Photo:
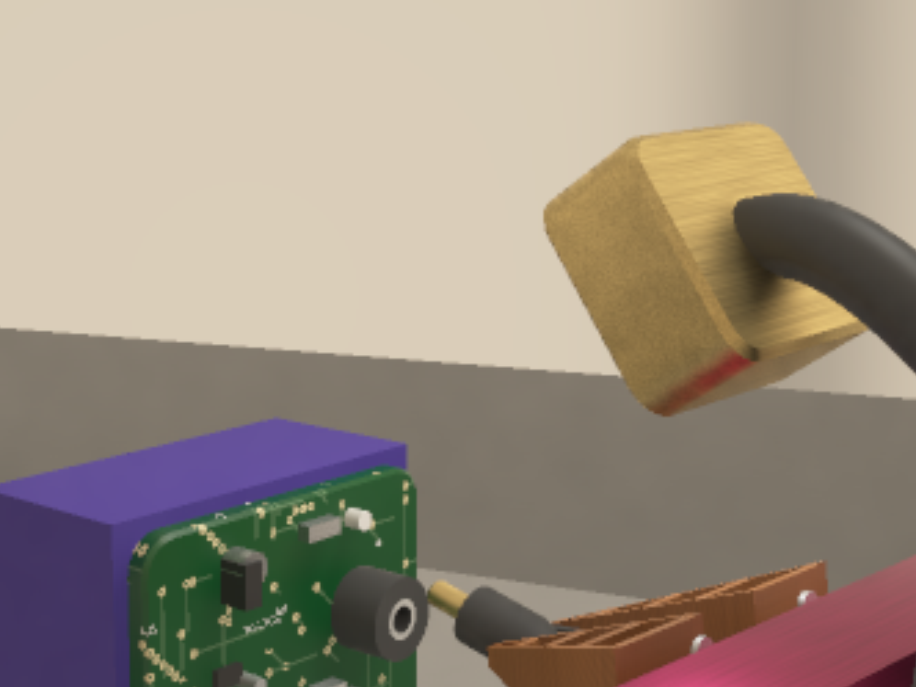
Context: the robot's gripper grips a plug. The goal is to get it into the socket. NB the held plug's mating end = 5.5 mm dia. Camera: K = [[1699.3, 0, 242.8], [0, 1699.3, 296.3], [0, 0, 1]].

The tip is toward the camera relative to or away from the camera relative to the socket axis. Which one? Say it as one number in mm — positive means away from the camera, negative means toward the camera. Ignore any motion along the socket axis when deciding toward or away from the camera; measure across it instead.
-2.7
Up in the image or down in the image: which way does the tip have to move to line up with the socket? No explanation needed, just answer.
down
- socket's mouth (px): (402, 619)
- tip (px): (434, 590)
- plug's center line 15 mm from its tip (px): (490, 623)
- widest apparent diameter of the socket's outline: 29 px
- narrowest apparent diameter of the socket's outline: 17 px
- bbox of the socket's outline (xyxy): [393, 605, 411, 633]
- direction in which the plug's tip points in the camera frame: [-0.67, -0.31, 0.68]
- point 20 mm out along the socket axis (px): (480, 642)
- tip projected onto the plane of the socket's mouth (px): (403, 582)
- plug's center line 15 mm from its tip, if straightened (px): (494, 607)
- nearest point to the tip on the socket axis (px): (432, 628)
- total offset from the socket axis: 7.8 mm
